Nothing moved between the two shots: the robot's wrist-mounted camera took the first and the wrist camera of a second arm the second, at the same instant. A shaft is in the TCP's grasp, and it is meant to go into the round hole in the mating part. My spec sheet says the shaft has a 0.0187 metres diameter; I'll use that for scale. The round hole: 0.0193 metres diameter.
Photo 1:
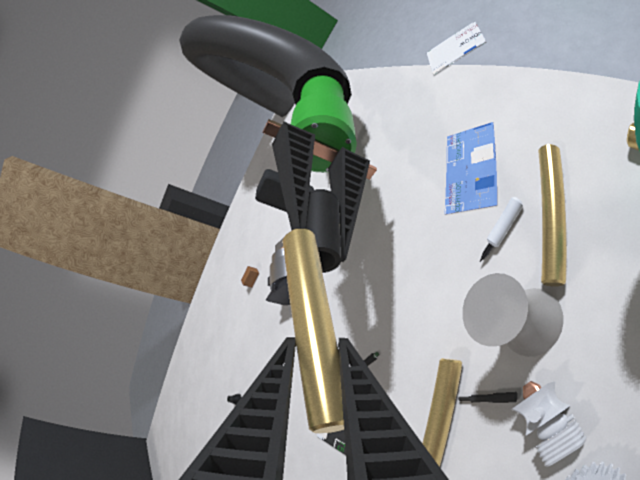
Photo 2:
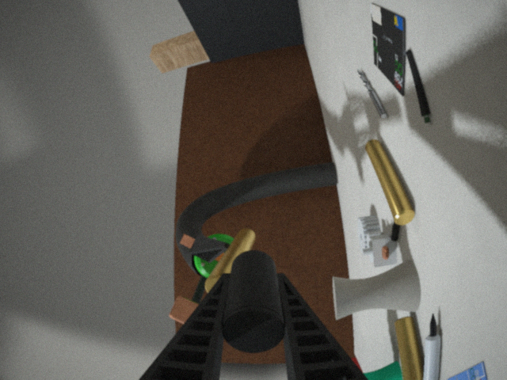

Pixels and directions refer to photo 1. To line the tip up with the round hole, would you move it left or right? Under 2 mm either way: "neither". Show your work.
Tip at (298, 238), round hole at (320, 260)
Gap along the axis ≈ 5.2 mm
Pushed straight in, it lands at (299, 231)
Its miss has a component of 22.0 px left
Scale that way ≈ 1.64 px/mm
Offset = 22.0 / 1.64 = 13.4 mm
Answer: Right

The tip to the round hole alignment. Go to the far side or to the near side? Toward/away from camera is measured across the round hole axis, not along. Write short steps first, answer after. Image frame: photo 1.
Photo 1: tip at (298, 238), round hole at (320, 260)
Photo 2: tip at (217, 288), round hole at (253, 269)
Let g be the gap along the axis, d the offset away from photo 1's camera, and s the offset to the right in photo 1
s ≈ -13.4 mm
In photo 1 it looks -12.6 mm out along the axis: 0.78 g + 0.62 d + 0.02 s = -12.6
In photo 2 it looks -23.3 mm across the axis (right is positive): 0.43 d + 0.9 s = -23.3
Solving: g = 5.0 mm, d = -26.1 mm
Answer: Far side
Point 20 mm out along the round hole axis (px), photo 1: (319, 286)
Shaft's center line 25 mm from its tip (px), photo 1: (304, 273)
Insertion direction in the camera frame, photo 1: [0.01, -0.74, 0.67]
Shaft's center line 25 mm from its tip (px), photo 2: (227, 272)
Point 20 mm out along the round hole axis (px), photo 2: (253, 254)
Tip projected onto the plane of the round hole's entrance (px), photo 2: (216, 293)
